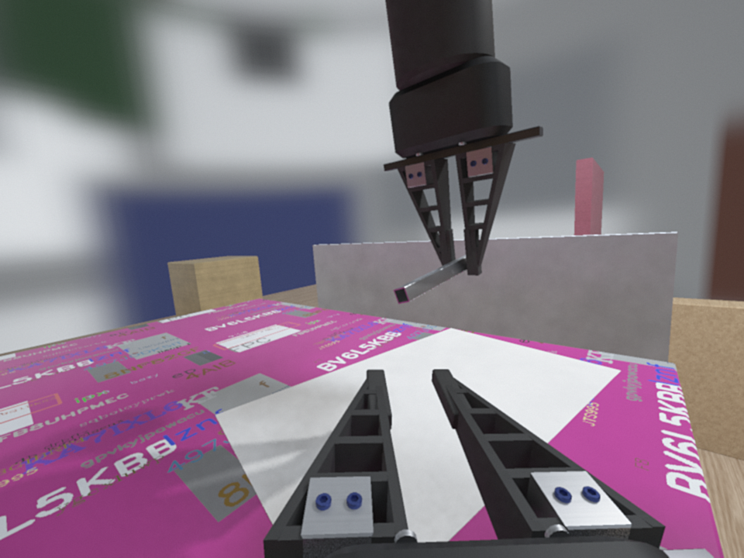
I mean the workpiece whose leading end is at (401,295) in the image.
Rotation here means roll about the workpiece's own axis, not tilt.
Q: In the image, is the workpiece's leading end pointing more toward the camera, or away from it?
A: toward
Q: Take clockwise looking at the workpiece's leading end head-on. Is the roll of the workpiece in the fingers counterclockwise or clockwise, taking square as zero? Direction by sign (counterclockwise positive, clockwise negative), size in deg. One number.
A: 16
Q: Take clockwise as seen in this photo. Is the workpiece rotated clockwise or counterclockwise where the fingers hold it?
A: counterclockwise
